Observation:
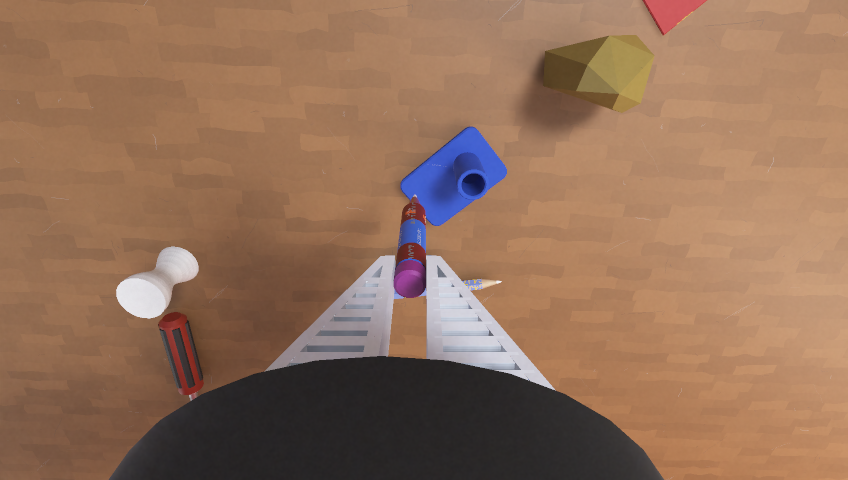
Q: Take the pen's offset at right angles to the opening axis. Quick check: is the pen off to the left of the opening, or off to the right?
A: It's off to the left.

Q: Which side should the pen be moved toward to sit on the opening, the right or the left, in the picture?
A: right
